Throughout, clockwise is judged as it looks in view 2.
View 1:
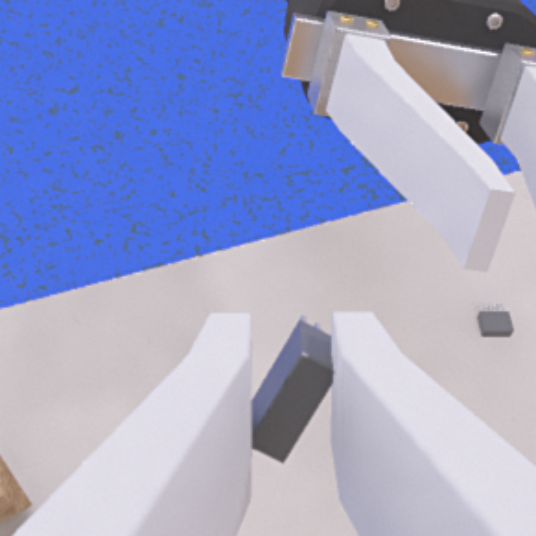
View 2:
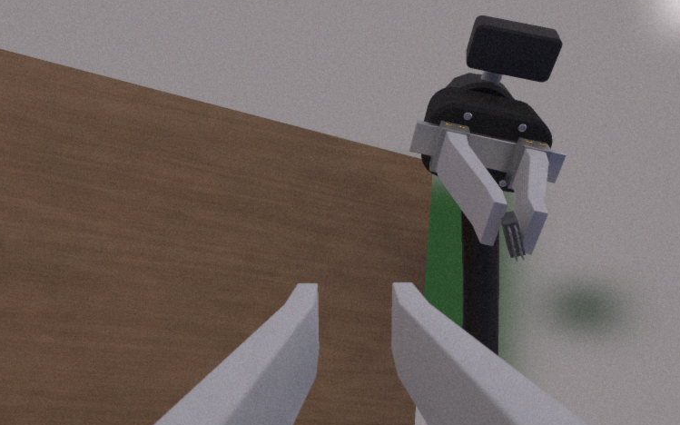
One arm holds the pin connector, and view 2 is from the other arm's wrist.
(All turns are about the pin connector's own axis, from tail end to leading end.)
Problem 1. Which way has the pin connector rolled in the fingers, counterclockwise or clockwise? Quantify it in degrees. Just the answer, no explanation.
Counterclockwise, 29.0°
